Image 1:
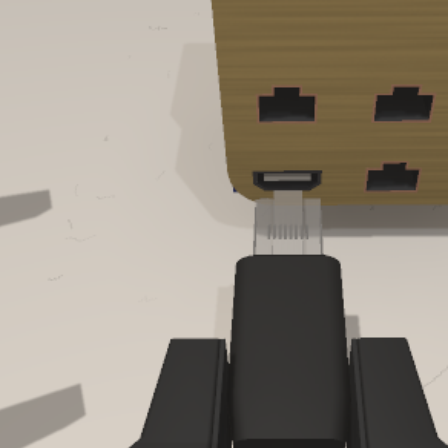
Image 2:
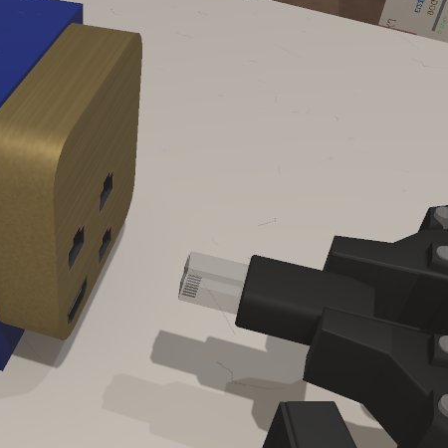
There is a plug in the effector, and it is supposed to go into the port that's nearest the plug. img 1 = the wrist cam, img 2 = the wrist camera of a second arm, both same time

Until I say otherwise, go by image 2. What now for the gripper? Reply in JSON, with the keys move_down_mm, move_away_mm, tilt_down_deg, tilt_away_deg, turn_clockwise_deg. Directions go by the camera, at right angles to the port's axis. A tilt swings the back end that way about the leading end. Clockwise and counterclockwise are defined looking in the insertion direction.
{"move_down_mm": 0.0, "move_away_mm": -0.1, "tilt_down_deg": 0, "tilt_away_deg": 0, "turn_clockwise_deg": 0}
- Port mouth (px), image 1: (286, 108)
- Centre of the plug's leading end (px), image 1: (287, 210)
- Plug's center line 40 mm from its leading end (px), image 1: (288, 422)
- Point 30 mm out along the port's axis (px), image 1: (287, 211)
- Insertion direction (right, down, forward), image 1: [0.00, -0.70, 0.72]
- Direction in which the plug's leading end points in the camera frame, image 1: [0.00, -0.70, 0.72]
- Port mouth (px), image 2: (76, 248)
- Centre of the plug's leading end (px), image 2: (184, 275)
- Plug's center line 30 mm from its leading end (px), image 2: (304, 305)
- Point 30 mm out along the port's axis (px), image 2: (186, 275)
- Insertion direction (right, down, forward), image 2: [-0.94, -0.23, 0.26]
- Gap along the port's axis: 30 mm
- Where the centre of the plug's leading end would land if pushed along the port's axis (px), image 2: (76, 248)
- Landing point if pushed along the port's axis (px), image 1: (287, 109)
